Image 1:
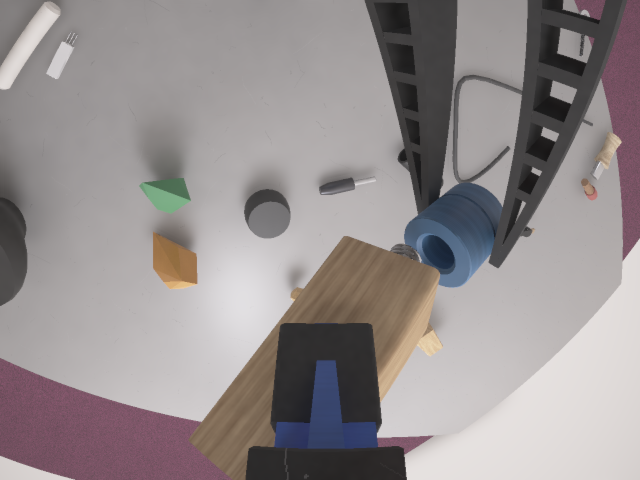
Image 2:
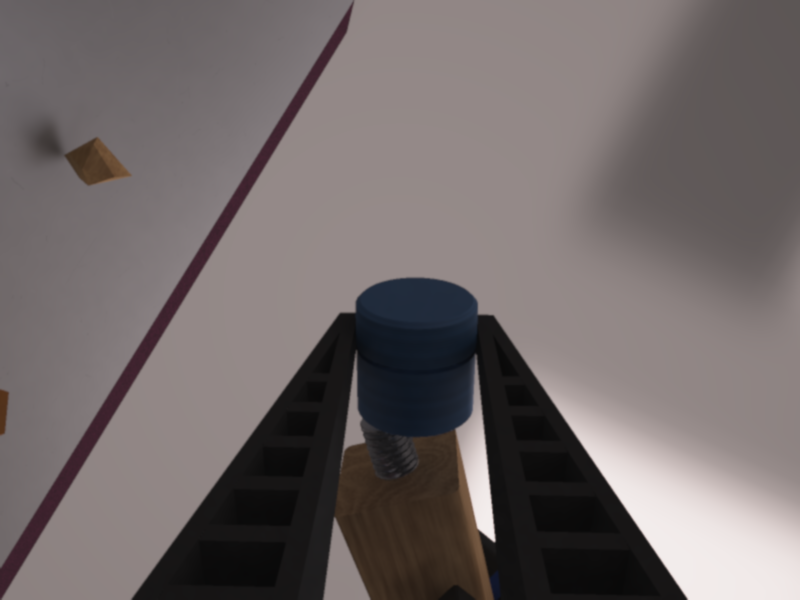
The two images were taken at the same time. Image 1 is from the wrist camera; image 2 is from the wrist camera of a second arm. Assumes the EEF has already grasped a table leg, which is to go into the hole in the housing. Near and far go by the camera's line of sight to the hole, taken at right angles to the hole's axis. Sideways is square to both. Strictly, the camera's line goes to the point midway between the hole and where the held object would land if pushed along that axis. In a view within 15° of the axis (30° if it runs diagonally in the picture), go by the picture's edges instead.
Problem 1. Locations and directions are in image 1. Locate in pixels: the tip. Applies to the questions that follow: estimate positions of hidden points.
(406, 256)

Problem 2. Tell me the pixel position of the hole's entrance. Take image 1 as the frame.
(435, 254)

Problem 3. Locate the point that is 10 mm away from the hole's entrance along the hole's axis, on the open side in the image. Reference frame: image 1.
(413, 274)

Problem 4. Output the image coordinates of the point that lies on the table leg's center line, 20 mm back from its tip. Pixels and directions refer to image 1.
(374, 306)

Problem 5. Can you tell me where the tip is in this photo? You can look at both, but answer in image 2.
(381, 417)

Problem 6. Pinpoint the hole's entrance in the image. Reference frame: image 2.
(415, 406)

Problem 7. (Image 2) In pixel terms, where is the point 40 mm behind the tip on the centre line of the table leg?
(428, 566)

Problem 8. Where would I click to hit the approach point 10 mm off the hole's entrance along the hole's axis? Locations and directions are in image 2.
(414, 447)

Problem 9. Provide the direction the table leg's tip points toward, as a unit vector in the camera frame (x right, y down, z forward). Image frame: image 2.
[-0.26, -0.90, -0.35]

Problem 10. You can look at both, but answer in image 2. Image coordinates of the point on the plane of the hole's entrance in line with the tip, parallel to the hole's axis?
(381, 399)

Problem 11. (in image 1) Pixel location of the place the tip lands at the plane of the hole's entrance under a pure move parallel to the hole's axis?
(415, 248)

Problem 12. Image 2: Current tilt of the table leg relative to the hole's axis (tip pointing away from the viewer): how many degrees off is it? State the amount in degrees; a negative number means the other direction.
2

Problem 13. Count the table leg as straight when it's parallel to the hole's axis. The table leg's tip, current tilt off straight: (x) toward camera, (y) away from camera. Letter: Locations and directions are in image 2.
y

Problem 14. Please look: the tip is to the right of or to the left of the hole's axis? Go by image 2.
left

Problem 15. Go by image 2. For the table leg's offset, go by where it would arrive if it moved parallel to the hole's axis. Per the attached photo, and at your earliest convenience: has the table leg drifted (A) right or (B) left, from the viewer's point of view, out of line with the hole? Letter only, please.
B

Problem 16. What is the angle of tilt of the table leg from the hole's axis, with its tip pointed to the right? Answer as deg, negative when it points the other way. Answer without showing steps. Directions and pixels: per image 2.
-15

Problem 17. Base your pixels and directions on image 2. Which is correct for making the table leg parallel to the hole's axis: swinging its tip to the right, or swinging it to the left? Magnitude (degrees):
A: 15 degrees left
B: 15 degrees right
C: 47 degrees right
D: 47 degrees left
B

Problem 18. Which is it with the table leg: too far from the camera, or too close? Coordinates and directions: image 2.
Too far from the camera, 2 mm.

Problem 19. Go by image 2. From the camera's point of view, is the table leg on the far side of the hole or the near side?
The far side

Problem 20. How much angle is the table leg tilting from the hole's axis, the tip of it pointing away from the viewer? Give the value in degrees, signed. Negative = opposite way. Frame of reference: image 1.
9

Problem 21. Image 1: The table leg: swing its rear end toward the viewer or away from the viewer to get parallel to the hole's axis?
away
